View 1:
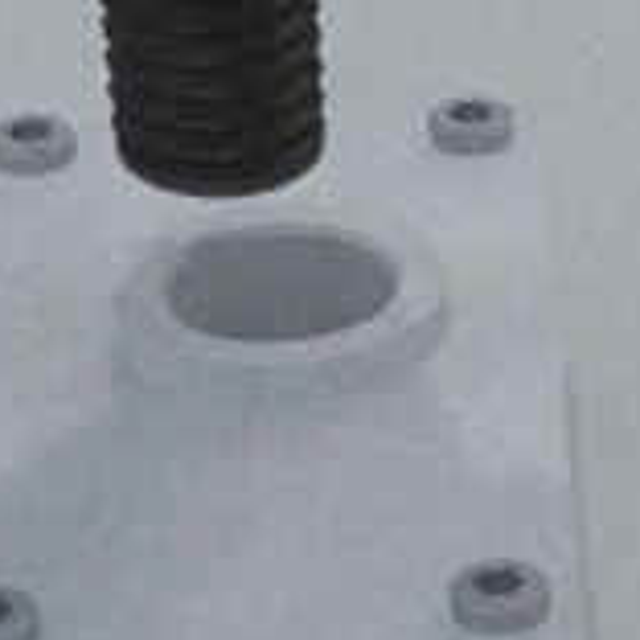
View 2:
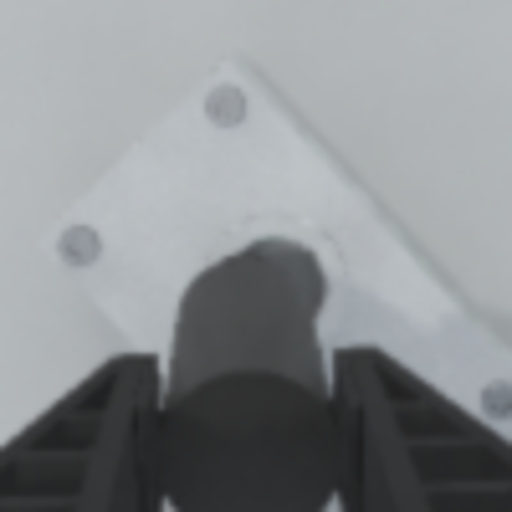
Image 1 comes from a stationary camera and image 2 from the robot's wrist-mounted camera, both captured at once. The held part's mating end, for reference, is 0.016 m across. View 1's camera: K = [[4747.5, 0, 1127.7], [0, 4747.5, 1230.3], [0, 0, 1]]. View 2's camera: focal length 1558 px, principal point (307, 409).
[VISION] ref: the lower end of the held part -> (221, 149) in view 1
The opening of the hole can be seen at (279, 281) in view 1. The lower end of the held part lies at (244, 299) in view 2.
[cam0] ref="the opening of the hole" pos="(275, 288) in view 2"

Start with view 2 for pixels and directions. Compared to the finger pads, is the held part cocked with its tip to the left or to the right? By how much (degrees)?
0 deg
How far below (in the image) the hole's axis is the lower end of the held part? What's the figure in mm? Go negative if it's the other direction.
0
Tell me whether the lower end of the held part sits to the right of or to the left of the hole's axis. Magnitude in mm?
left, 5 mm
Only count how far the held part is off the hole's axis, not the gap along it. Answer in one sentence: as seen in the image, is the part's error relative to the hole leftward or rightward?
Its error is leftward.
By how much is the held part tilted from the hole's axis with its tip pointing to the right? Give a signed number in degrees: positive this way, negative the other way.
-3
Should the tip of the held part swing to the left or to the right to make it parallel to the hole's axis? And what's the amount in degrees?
right, 3 deg
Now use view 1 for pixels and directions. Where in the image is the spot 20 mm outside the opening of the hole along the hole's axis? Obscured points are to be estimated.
(253, 33)
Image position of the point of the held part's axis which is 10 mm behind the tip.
(212, 25)
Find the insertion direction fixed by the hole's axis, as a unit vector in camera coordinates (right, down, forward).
[-0.02, 0.76, 0.65]
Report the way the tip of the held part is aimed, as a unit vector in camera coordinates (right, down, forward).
[-0.06, 0.75, 0.66]
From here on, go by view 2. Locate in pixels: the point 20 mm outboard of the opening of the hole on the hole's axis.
(272, 313)
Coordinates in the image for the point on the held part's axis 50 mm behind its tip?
(246, 374)
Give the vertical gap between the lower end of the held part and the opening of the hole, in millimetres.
9 mm
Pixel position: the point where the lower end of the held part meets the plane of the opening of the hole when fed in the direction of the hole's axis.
(246, 287)
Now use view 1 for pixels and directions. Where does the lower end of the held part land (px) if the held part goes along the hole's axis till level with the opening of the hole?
(233, 260)
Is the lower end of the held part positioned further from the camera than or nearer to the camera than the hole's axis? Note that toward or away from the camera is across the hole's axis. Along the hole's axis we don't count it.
further
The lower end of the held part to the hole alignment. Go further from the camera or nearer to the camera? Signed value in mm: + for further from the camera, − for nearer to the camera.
-4
